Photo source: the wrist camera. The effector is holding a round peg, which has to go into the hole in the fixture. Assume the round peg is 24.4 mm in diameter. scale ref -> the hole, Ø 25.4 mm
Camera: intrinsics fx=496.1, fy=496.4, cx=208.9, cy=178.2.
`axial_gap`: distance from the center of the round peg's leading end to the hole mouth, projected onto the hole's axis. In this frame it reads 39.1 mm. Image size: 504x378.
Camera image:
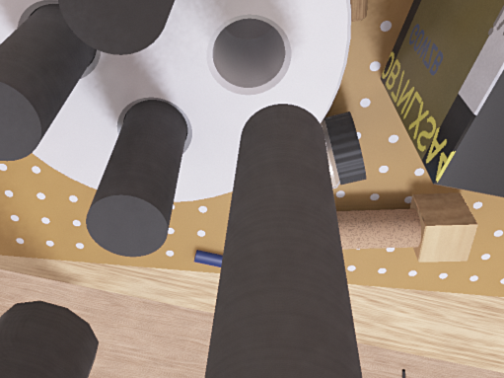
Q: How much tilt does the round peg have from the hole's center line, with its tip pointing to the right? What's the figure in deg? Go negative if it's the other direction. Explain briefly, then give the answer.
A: Tip at [281, 142]
50 mm back along its center line: [282, 255]
If it were straight, that would be at [295, 268]
The difference has a component of 12.8 px to the left
At about 4.82 px/mm, that's 12.8 / 4.82 = 2.7 mm
Its tail end leans asin(2.7 / 50) = 3° that way, so its tip points to the right
Answer: 3

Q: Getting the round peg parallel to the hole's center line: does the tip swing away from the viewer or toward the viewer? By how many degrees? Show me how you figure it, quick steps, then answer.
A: Tip at [281, 142]
50 mm back along its center line: [282, 255]
If it were straight, that would be at [295, 268]
The difference has a component of 12.3 px toward the viewer
At about 3.38 px/mm, that's 12.3 / 3.38 = 3.6 mm
Its tail end leans asin(3.6 / 50) = 4° that way, so its tip points away from the viewer
Answer: 4° toward

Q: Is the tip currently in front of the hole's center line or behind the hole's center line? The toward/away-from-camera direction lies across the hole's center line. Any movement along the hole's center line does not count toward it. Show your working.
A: Tip at [281, 142], hole at [248, 56]
Gap along the axis ≈ 39.1 mm
Pushed straight in, it lands at [275, 83]
Its miss has a component of 29.1 px away from the viewer
Scale that way ≈ 2.66 px/mm
Offset = 29.1 / 2.66 = 10.9 mm
Answer: Behind

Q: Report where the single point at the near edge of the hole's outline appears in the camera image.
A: [245, 20]

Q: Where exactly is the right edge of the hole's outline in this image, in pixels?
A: [285, 53]

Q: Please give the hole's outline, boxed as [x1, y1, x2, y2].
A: [212, 20, 285, 90]

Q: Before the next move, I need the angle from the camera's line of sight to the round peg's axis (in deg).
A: 28

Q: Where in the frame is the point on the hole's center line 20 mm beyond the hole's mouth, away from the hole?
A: [248, 82]

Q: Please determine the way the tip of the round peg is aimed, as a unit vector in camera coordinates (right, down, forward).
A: [0.12, -0.53, 0.84]

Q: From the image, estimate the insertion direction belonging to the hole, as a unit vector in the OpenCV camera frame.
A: [0.06, -0.59, 0.80]
